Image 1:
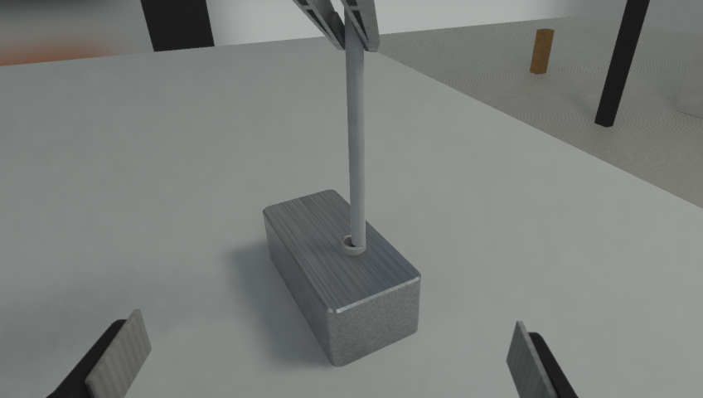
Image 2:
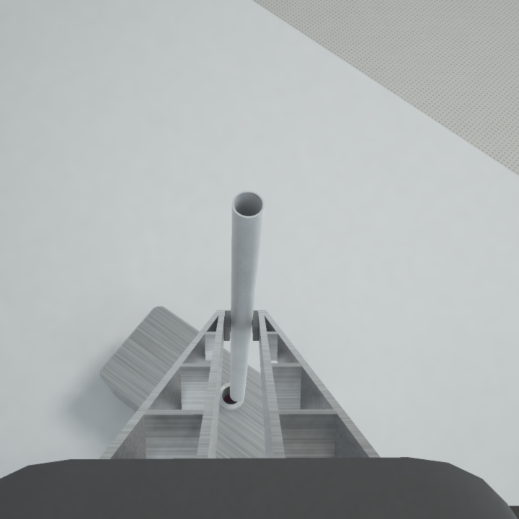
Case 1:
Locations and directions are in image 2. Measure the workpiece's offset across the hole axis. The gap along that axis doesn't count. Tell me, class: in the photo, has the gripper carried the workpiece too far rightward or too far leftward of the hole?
It has carried it too far rightward.
